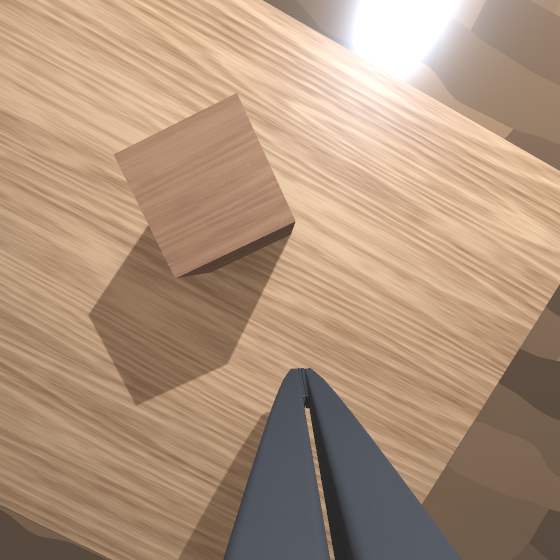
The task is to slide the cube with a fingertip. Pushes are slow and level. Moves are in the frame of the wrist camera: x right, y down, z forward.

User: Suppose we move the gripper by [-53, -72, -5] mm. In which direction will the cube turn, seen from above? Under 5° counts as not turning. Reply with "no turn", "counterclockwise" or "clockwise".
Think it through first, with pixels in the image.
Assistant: The push goes from [300, 373] to [209, 252].
In the image, it goes mostly up.
The center of mass is at [220, 202].
The push's line passes left of the center of mass.
Pushing up, left of the center of mass, turns it clockwise.
Answer: clockwise
